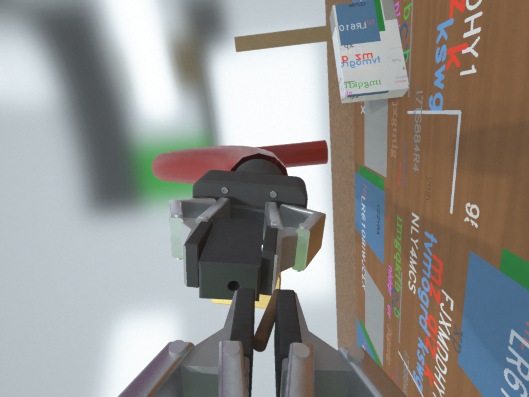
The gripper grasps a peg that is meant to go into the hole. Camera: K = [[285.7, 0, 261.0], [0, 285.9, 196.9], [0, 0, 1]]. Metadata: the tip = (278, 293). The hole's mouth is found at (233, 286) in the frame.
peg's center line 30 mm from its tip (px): (263, 333)
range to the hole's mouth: 13.9 cm
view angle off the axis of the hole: 37°
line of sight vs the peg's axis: 29°
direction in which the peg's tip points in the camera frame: [0.24, -0.14, 0.96]
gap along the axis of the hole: 3.6 mm
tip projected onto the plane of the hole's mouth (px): (278, 288)
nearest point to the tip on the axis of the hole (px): (233, 291)
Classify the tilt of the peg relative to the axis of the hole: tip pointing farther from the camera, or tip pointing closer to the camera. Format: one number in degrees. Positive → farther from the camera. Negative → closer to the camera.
+10
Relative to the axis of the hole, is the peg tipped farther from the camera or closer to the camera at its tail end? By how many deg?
closer, 10°
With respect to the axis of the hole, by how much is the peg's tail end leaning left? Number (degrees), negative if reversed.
+14
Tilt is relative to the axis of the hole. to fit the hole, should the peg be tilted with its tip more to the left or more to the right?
left
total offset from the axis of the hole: 20.6 mm
